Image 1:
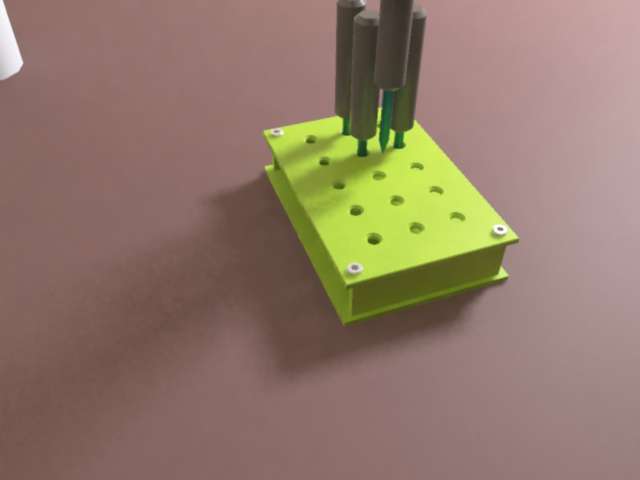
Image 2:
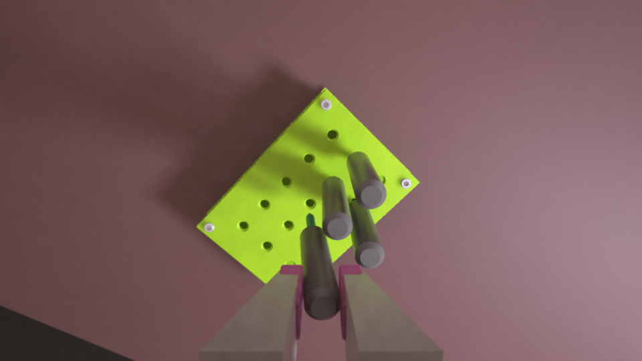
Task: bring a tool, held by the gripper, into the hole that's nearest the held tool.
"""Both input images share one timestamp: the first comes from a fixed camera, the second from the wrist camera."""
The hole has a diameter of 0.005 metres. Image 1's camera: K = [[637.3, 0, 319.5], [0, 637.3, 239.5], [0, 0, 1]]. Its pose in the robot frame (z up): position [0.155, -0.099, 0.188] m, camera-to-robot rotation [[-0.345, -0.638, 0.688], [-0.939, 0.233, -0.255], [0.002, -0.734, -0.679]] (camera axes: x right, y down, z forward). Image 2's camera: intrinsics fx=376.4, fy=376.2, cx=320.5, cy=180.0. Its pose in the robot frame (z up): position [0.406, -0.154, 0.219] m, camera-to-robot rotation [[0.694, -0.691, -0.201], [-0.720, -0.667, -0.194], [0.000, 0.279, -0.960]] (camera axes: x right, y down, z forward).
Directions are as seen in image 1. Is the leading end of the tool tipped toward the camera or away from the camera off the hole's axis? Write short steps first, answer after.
Leading end at (382, 153)
50 mm back along its center line: (393, 34)
If it were straight, that would be at (392, 38)
The difference has a component of 4.9 px away from the camera
At about 1.22 px/mm, that's 4.9 / 1.22 = 4.0 mm
Its back end leans asin(4.0 / 50) = 5° that way, so its leading end points toward the camera
Final answer: toward
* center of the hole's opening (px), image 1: (378, 175)
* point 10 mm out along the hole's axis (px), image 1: (379, 156)
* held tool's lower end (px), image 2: (309, 213)
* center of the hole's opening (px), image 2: (309, 203)
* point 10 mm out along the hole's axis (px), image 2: (309, 210)
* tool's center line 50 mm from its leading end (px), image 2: (315, 257)
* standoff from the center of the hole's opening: 11.8 mm
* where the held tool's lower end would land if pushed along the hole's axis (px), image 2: (310, 205)
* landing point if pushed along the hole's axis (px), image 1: (380, 176)
